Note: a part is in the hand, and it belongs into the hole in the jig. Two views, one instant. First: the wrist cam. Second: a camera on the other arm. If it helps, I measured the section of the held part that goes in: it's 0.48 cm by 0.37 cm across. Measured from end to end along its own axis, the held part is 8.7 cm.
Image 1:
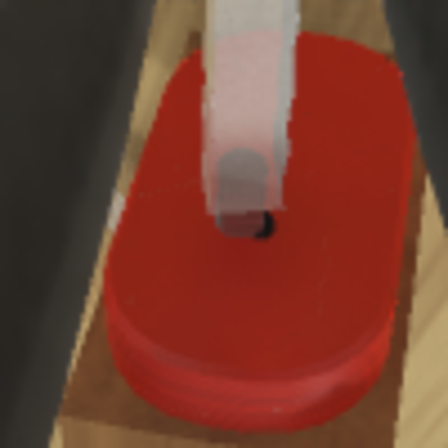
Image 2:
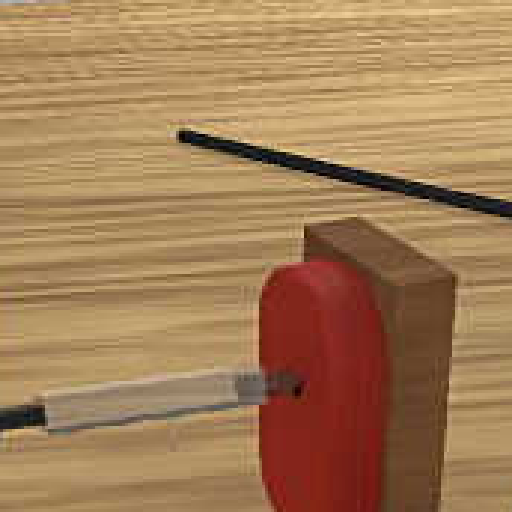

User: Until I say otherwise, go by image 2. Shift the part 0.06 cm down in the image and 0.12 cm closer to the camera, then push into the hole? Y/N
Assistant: No. That move goes the wrong way. Swing the part's tail end 4° down in the image, pivoting on its tip. Twist it 18° clockwise, as seen from its tail end. Move the part 0.06 cm down in the image and 0.12 cm farther from the camera. Then guide it straight in.
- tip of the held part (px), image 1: (239, 230)
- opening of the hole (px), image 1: (248, 225)
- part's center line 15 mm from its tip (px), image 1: (244, 132)
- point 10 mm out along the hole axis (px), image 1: (249, 157)
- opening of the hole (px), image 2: (295, 382)
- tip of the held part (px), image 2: (295, 378)
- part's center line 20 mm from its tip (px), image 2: (183, 393)
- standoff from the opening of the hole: 0.02 cm
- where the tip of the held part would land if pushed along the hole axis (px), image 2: (297, 377)
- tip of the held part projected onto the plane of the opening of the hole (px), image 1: (239, 232)
